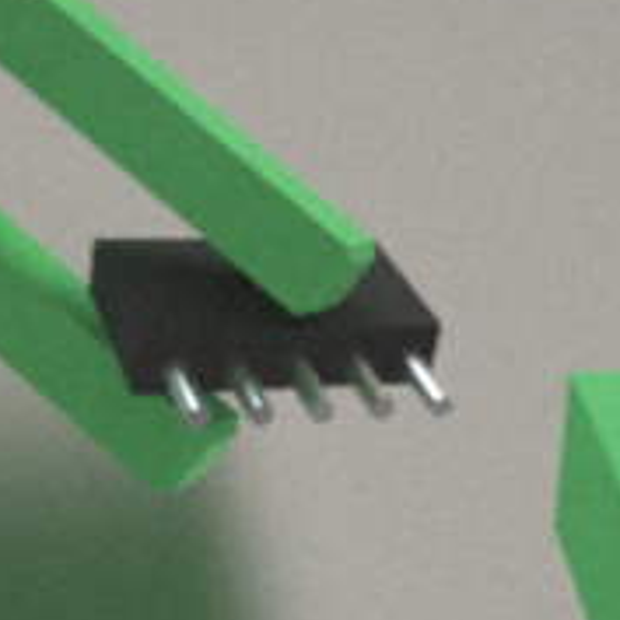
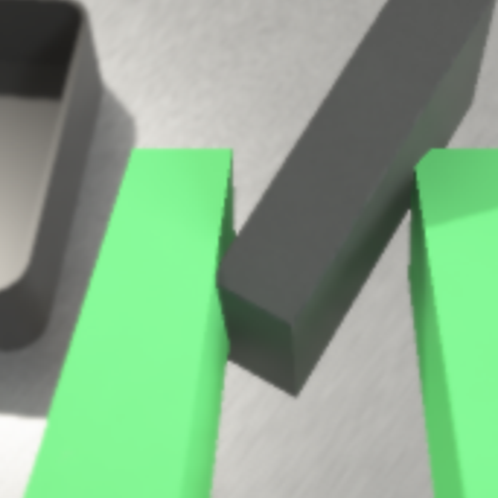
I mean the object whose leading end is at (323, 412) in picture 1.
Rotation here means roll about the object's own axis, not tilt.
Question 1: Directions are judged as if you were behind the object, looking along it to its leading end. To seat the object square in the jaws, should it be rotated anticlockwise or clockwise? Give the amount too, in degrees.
30° anticlockwise
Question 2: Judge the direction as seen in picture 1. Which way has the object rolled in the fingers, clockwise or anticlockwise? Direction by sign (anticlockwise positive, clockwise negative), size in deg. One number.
30
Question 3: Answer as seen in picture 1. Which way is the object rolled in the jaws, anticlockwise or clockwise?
anticlockwise
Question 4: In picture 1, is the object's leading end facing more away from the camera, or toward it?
toward
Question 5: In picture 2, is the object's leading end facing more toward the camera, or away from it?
away
